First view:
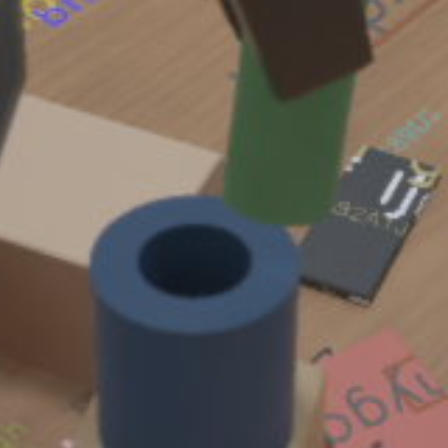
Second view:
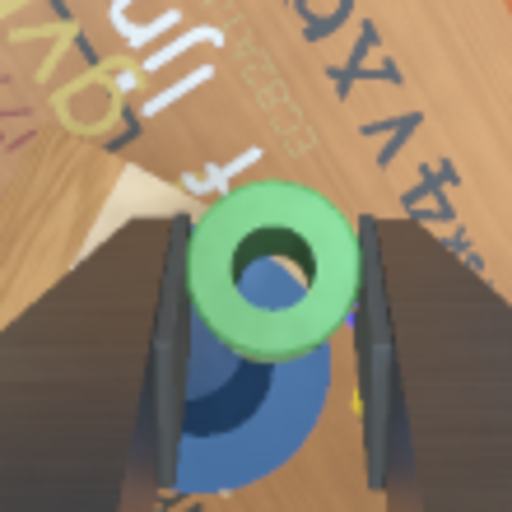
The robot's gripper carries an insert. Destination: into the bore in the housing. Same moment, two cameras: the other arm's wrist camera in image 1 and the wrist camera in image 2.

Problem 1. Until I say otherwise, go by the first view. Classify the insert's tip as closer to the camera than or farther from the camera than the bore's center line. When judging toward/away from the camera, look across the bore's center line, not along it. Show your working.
Leading end at (277, 198), bore at (194, 260)
Gap along the axis ≈ 12.9 mm
Pushed straight in, it lands at (275, 275)
Its miss has a component of 14.6 px closer to the camera
Scale that way ≈ 4.98 px/mm
Offset = 14.6 / 4.98 = 2.9 mm
Answer: Closer
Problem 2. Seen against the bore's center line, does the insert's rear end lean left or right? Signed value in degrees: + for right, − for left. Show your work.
Leading end at (277, 198)
10 mm back along its center line: (288, 128)
If it were straight, that would be at (279, 135)
The difference has a component of 9.2 px right
At about 8.05 px/mm, that's 9.2 / 8.05 = 1.1 mm
Its rear end leans asin(1.1 / 10) = 6° that way, so its leading end points left
Answer: 6
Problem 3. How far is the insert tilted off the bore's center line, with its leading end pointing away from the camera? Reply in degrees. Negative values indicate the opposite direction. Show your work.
If it were straight, the insert would be seen about 51° from end-on
It's seen about 62° from end-on
Its rear end leans 62 - 51 = 11° farther from the camera, so its leading end points closer to the camera
Answer: -11
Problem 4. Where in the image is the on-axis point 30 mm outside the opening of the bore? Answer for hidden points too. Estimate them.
(193, 73)
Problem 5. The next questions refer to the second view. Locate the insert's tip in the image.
(273, 291)
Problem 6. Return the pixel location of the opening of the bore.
(204, 367)
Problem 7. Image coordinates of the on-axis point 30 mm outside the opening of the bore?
(238, 414)
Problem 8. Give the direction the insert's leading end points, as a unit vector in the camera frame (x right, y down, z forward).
[0.00, 0.01, 1.00]
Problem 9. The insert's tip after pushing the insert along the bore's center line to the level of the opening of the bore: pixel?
(255, 279)
